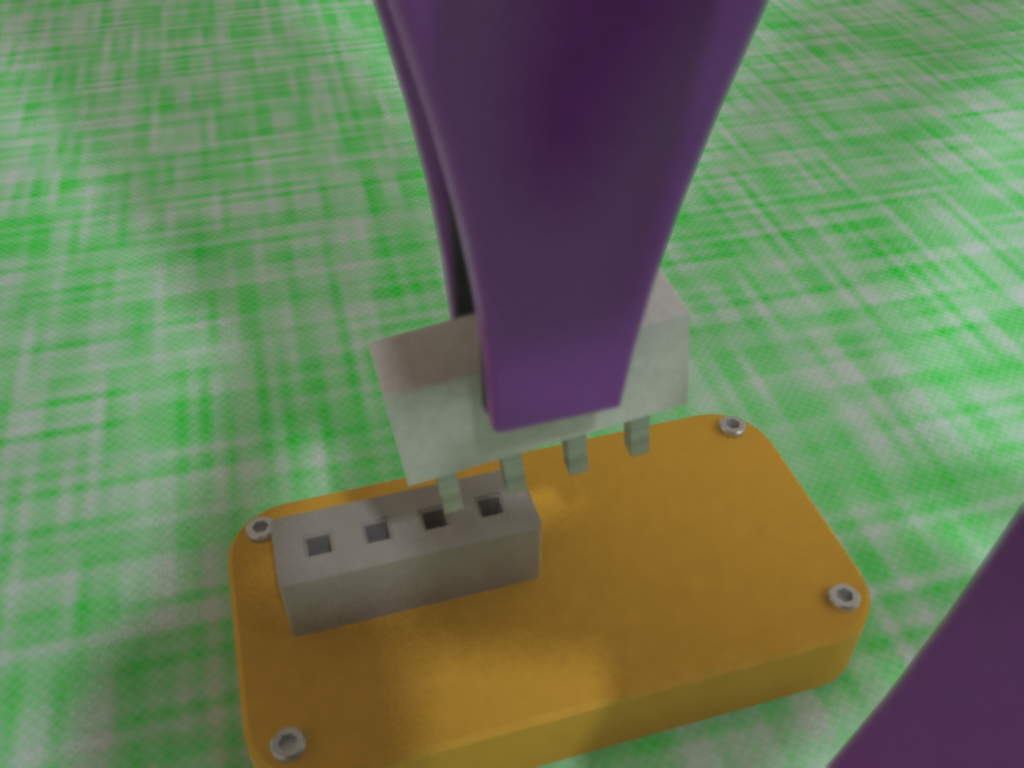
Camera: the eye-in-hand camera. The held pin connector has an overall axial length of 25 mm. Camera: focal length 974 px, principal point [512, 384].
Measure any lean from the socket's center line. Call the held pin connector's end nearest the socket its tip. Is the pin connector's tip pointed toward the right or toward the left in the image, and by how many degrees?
Toward the right, 6°

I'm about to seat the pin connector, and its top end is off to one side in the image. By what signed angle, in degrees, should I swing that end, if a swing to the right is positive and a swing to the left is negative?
6°

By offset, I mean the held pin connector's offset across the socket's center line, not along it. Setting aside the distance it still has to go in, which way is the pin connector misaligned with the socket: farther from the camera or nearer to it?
Nearer

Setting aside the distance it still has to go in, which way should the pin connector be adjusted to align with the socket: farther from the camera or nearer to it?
Farther

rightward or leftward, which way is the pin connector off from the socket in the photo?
rightward

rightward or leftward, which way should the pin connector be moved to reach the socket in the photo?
leftward

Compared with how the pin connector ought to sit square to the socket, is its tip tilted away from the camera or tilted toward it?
Away from the camera
